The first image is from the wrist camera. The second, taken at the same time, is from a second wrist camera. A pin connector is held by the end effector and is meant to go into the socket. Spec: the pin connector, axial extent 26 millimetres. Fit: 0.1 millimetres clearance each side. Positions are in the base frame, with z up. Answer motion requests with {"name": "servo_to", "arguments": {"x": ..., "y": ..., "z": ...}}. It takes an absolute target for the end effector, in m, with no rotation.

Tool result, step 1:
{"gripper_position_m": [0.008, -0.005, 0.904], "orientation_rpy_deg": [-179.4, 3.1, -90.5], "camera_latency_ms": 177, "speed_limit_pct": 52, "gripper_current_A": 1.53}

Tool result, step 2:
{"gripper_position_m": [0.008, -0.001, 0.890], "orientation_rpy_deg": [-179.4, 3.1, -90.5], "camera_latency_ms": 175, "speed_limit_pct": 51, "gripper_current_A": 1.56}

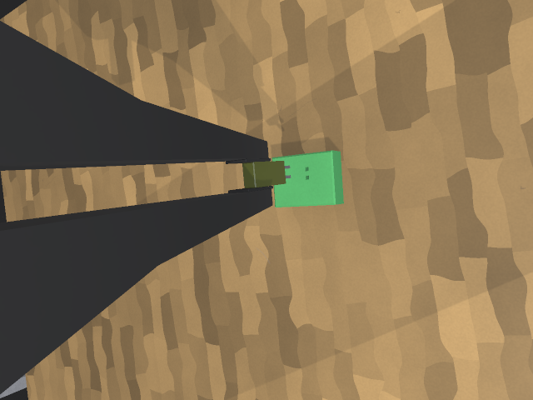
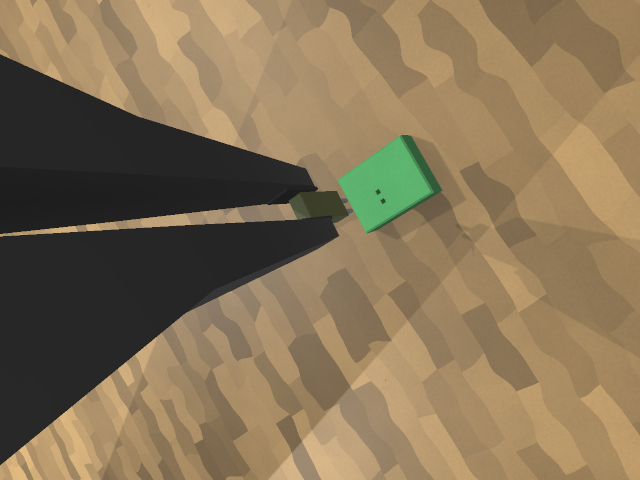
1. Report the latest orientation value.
[-179.4, 3.1, -90.5]
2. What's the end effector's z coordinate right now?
0.890
